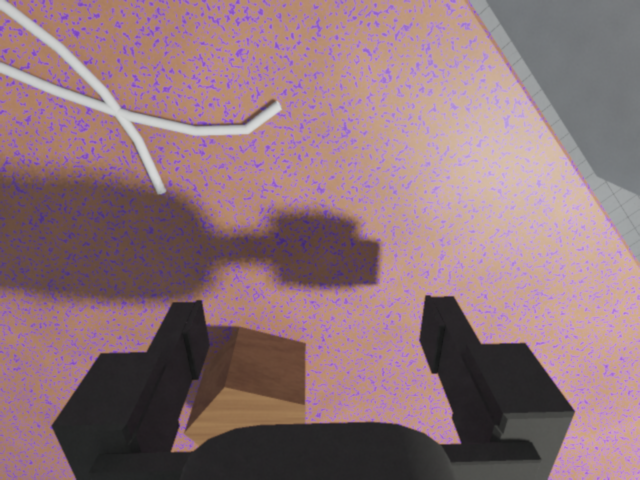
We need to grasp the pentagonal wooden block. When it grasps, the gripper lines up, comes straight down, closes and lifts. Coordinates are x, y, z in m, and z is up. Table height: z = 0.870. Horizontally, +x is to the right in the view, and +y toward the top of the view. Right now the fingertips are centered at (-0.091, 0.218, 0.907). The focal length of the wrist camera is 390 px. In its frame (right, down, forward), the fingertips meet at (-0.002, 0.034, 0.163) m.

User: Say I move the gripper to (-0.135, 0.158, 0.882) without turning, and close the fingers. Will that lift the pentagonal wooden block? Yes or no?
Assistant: Yes
